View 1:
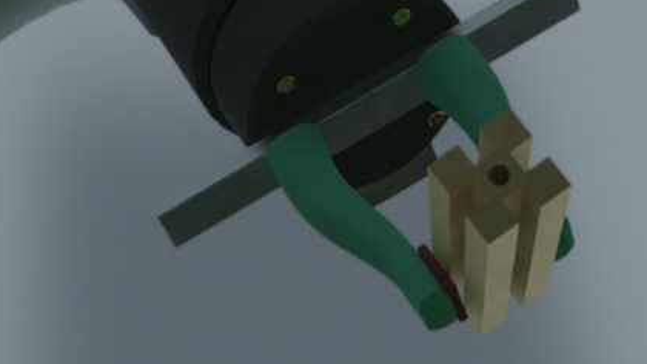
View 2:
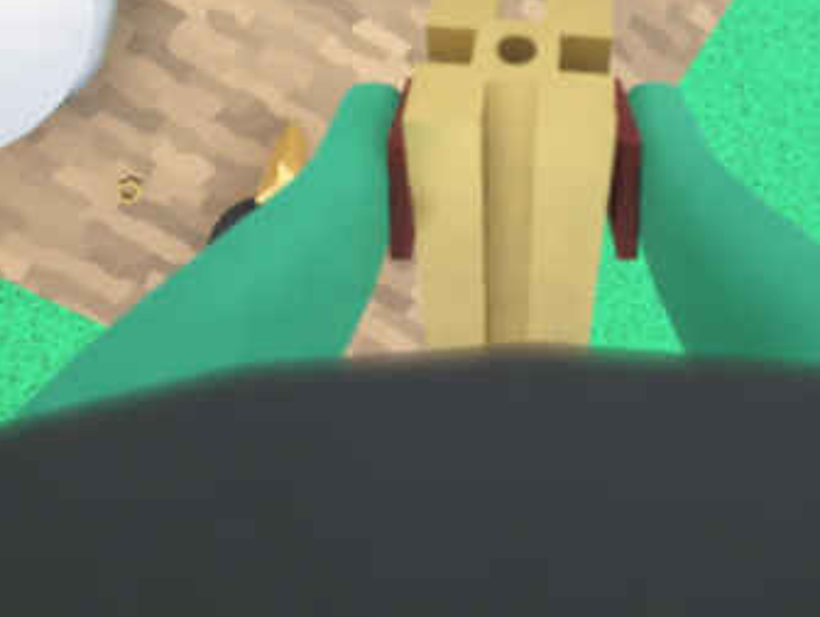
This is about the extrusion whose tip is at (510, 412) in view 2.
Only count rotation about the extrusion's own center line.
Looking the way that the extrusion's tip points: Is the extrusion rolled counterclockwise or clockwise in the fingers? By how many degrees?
5° clockwise
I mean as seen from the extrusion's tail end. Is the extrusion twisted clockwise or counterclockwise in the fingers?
Clockwise
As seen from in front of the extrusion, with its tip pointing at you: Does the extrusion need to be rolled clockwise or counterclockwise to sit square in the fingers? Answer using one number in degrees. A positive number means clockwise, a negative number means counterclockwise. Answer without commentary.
5
